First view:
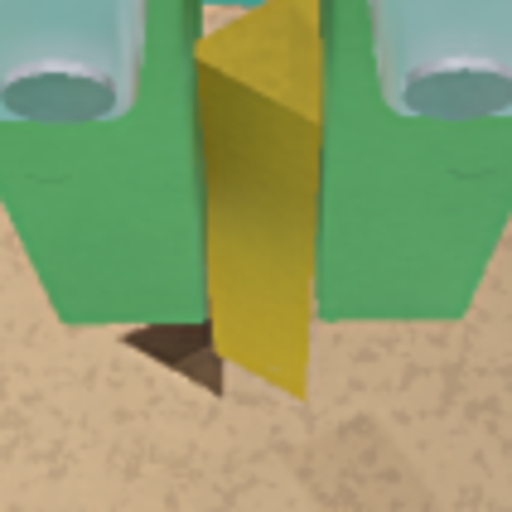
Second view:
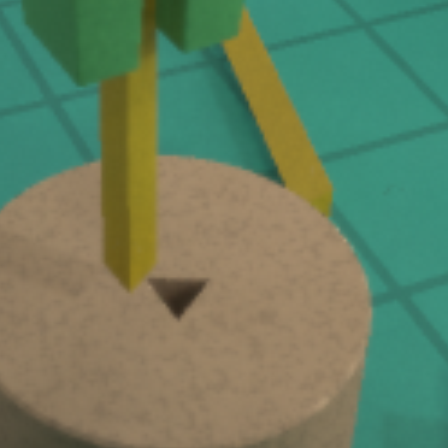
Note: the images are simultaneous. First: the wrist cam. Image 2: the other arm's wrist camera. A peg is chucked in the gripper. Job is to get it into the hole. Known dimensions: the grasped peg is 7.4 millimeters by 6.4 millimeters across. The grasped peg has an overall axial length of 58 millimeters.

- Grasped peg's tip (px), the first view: (275, 352)
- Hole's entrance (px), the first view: (189, 339)
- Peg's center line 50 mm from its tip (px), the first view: (274, 111)
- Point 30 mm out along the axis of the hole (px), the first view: (172, 183)
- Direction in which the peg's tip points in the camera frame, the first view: [0.00, 0.10, 1.00]
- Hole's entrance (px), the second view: (177, 291)
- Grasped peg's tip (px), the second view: (130, 273)
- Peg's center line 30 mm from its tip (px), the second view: (128, 87)
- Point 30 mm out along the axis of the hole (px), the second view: (187, 119)
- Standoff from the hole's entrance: 4.3 mm
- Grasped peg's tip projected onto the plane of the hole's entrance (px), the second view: (129, 296)
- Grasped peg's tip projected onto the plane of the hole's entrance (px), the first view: (275, 370)
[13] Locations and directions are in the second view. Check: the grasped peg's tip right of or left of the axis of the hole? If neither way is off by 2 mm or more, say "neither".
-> Left
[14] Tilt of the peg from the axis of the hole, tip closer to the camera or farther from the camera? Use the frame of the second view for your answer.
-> Closer
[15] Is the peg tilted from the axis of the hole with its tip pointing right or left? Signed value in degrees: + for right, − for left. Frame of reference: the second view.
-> 2
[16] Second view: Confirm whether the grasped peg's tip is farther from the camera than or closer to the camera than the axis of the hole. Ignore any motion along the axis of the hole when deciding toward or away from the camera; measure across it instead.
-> Closer
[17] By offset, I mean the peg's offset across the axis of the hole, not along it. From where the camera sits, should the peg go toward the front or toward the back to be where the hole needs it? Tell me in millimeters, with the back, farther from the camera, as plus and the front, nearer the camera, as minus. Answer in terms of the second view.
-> +1.3 mm
